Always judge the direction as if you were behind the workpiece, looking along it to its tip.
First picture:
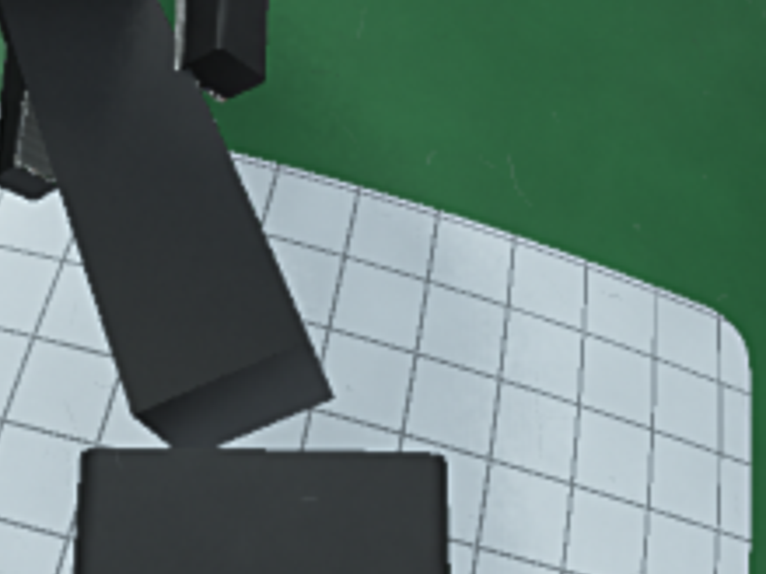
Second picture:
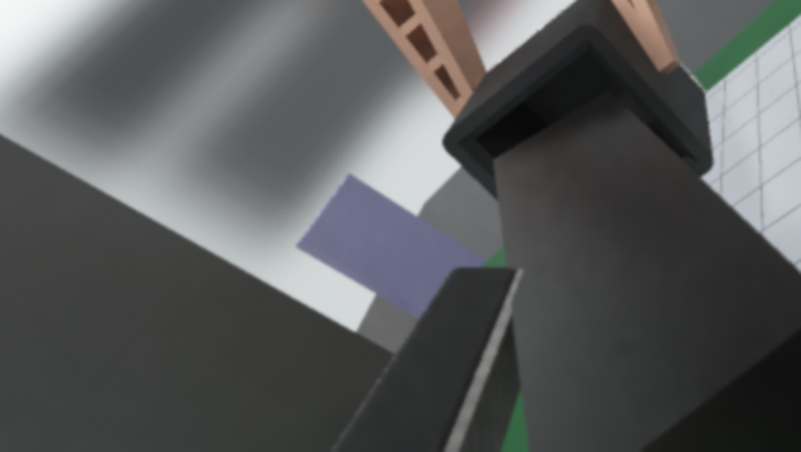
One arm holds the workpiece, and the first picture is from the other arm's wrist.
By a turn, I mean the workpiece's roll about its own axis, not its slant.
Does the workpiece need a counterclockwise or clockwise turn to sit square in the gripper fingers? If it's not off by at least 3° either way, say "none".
clockwise
